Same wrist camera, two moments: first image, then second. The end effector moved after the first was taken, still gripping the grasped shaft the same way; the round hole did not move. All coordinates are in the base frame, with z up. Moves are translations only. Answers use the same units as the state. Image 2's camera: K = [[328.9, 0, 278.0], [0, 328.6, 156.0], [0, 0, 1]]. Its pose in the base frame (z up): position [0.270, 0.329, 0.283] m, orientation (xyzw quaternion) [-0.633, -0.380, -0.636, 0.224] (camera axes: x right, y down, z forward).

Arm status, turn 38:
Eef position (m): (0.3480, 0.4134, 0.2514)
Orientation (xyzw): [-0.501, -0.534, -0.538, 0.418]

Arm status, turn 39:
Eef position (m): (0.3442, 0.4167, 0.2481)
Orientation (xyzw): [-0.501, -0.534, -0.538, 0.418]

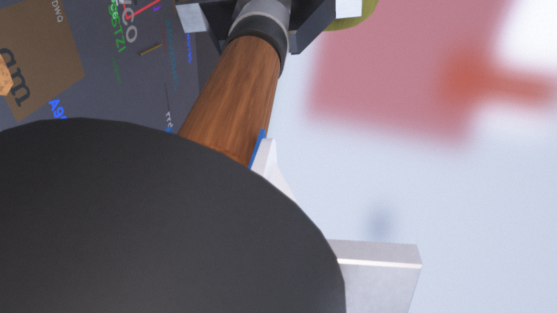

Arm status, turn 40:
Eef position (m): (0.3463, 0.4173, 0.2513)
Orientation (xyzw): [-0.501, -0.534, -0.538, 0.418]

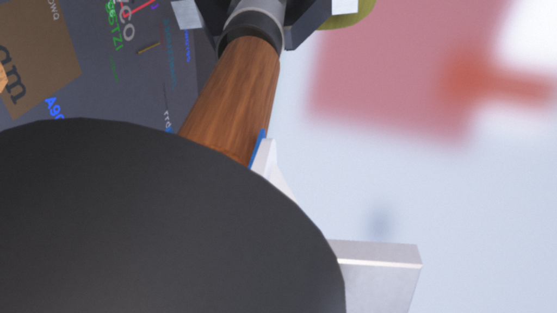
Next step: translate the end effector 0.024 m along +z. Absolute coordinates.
(0.3463, 0.4173, 0.2753)

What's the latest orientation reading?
[-0.501, -0.534, -0.538, 0.418]
